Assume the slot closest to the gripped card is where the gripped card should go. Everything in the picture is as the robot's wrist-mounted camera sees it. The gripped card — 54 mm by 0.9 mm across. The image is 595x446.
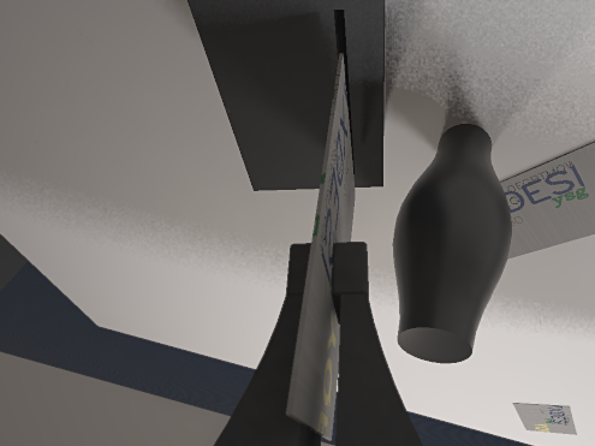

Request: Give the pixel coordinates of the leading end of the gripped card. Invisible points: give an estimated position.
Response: (349, 138)
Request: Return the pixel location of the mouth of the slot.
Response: (346, 107)
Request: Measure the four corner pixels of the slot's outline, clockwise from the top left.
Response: (333, 9), (344, 9), (354, 175), (347, 175)
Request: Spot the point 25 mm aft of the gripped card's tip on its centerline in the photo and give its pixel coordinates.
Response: (341, 202)
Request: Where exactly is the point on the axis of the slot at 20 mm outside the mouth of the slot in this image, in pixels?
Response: (345, 145)
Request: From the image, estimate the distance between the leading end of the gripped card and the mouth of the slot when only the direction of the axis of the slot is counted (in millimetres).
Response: 14.7
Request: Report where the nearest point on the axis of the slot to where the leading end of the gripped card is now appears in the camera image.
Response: (345, 134)
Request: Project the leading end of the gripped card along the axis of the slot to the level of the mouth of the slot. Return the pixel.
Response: (349, 111)
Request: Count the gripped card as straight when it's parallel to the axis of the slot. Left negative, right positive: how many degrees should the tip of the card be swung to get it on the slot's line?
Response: -4°
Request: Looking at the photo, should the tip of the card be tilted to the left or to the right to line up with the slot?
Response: To the left.
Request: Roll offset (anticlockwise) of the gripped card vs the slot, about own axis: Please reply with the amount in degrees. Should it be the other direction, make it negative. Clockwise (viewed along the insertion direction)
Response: 0
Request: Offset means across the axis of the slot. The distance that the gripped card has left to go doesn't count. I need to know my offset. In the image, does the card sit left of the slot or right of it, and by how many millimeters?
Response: Right of it, 1.2 mm
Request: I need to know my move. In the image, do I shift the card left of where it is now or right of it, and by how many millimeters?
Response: Left of it, 1.2 mm
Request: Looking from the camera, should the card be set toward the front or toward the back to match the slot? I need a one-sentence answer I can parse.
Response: It should be set toward the front.
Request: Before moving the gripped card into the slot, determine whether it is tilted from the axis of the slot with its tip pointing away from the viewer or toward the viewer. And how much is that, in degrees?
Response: 9° toward
